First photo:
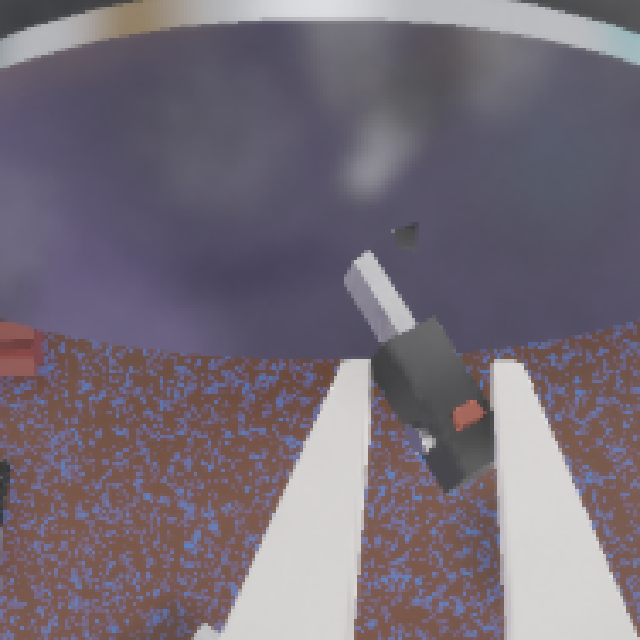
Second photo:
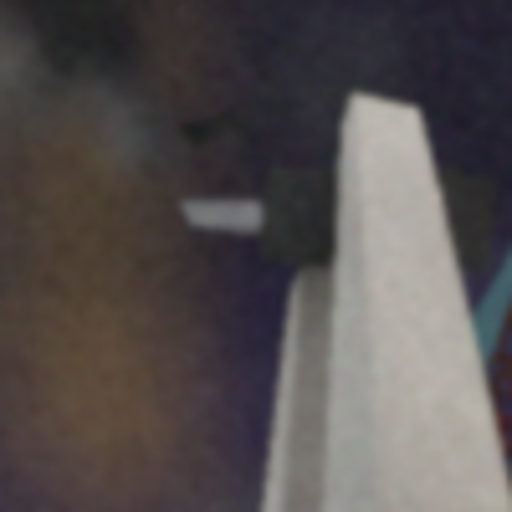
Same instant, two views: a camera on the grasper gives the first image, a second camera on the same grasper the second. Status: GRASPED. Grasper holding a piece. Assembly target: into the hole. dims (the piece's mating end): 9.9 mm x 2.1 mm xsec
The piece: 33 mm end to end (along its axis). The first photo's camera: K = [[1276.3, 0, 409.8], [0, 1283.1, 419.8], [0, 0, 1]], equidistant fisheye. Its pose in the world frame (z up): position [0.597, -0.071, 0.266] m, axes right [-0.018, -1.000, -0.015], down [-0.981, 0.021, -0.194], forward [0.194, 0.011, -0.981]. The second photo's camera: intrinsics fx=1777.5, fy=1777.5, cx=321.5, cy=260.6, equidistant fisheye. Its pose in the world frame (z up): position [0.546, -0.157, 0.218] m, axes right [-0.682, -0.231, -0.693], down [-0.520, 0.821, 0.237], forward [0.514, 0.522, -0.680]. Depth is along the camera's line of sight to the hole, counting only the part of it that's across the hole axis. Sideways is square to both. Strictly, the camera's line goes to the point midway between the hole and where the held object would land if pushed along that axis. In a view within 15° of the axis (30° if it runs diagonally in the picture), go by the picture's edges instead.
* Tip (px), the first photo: [354, 268]
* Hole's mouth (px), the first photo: [405, 238]
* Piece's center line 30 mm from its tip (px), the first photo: [471, 456]
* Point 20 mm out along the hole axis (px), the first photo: [408, 378]
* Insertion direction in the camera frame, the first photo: [-0.02, -0.98, 0.19]
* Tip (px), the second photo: [213, 218]
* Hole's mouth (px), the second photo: [217, 128]
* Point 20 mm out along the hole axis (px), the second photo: [350, 226]
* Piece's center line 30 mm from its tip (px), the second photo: [437, 221]
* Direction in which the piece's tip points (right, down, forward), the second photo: [-0.73, -0.02, 0.68]
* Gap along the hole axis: 5.4 mm
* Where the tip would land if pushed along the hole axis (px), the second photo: [179, 192]
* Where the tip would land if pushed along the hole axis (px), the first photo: [354, 231]
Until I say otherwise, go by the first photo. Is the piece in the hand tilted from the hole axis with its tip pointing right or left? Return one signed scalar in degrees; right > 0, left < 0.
-30
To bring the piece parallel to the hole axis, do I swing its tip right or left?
Right
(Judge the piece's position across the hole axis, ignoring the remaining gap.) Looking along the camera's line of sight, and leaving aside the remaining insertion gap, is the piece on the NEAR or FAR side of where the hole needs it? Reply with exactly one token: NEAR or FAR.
NEAR
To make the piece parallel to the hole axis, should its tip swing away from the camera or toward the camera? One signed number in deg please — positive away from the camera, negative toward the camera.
1
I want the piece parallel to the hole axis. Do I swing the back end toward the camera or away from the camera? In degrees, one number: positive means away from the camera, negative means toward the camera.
-1
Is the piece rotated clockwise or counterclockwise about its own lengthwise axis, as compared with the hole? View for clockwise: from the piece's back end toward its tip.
Clockwise
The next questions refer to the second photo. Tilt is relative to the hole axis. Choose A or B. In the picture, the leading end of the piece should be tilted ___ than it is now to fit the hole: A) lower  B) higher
B
